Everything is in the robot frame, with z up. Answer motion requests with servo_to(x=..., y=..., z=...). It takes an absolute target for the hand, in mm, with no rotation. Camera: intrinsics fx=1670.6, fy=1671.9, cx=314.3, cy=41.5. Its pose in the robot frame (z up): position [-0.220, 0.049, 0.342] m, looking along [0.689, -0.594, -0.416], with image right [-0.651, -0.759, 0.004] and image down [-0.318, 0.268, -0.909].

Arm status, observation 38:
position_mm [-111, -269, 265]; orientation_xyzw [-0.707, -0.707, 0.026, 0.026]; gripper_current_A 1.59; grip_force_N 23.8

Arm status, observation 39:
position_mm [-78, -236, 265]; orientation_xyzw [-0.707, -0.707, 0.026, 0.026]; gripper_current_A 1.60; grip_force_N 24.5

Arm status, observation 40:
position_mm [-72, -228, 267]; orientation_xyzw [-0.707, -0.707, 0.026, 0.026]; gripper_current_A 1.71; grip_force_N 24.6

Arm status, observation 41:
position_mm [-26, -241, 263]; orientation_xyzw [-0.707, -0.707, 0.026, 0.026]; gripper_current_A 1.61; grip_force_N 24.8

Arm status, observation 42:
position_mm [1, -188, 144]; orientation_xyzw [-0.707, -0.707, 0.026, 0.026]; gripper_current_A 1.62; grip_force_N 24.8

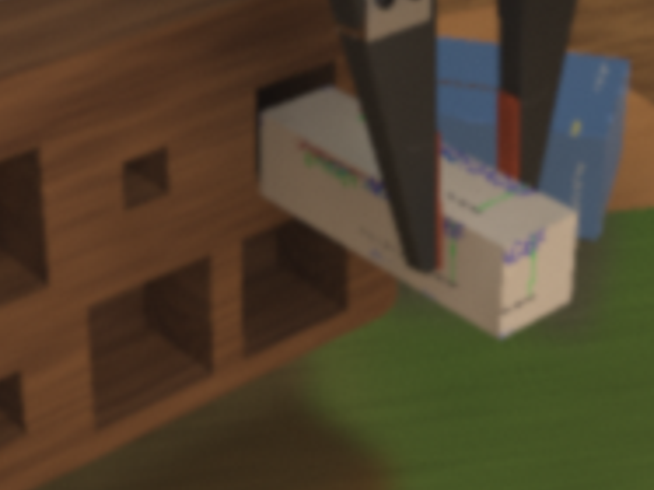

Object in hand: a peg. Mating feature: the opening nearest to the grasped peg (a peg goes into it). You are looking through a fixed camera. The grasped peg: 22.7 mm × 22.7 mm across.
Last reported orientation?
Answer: [-0.707, -0.707, 0.026, 0.026]
